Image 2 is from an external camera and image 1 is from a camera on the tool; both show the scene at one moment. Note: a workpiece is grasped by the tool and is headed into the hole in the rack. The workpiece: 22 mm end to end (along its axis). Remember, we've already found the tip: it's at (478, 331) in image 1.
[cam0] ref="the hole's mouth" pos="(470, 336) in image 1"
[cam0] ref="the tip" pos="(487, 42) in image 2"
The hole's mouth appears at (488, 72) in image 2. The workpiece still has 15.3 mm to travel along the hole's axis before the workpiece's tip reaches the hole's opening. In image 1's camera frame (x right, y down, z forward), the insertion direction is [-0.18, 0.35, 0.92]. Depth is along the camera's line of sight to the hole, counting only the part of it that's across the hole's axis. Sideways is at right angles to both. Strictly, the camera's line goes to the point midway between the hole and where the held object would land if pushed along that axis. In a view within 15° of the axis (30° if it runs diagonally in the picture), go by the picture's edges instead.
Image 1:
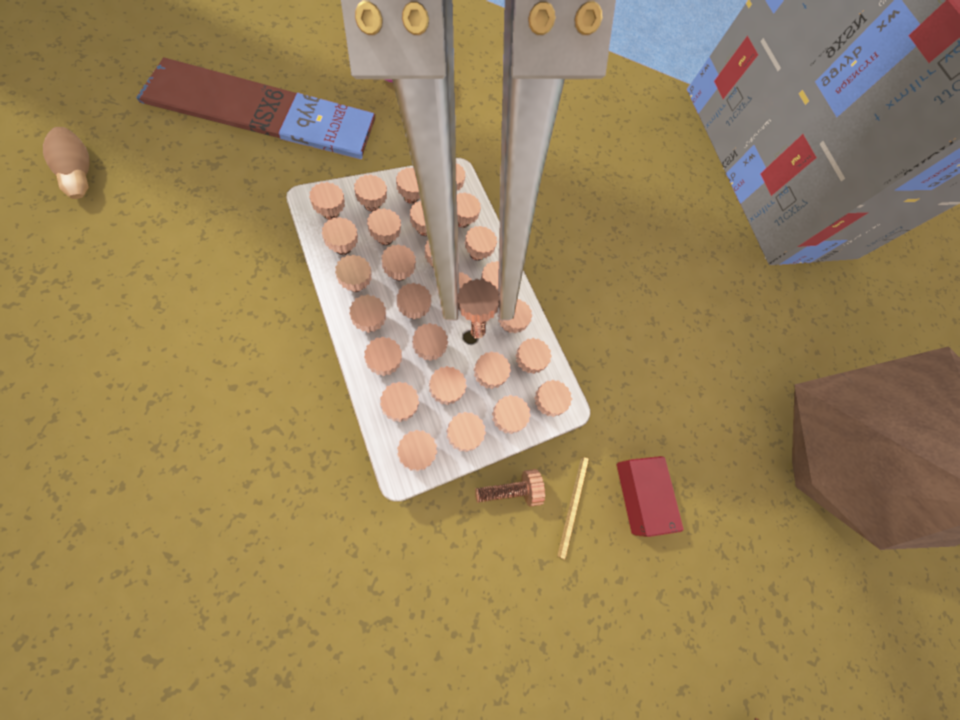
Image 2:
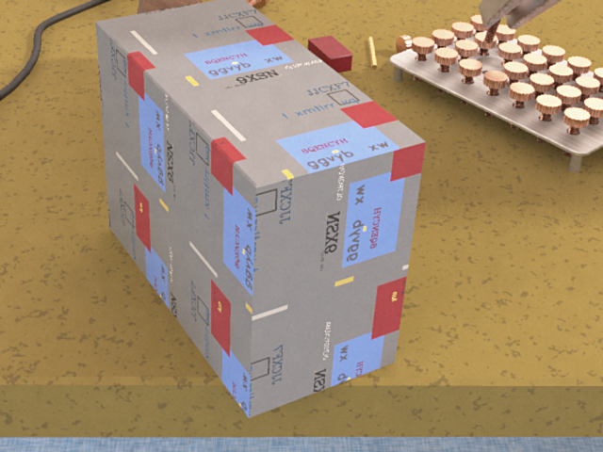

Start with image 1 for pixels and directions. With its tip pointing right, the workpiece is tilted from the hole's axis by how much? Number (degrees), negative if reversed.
10
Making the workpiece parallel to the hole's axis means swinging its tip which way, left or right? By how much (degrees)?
10° left
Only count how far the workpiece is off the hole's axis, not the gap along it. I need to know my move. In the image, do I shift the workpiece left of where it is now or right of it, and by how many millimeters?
Left of it, 2 mm
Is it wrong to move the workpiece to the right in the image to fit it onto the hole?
Yes
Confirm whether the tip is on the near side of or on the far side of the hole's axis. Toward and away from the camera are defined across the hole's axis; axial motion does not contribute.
near side
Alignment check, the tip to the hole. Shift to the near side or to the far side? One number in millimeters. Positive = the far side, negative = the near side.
4
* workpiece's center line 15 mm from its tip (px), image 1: (478, 309)
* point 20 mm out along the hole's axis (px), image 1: (480, 312)
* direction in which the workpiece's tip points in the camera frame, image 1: [0.00, 0.38, 0.92]
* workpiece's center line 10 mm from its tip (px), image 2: (494, 24)
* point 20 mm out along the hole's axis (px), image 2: (494, 37)
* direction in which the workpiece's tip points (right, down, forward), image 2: [-0.23, 0.81, 0.54]
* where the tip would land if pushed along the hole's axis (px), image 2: (483, 68)
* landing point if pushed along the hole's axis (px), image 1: (471, 348)
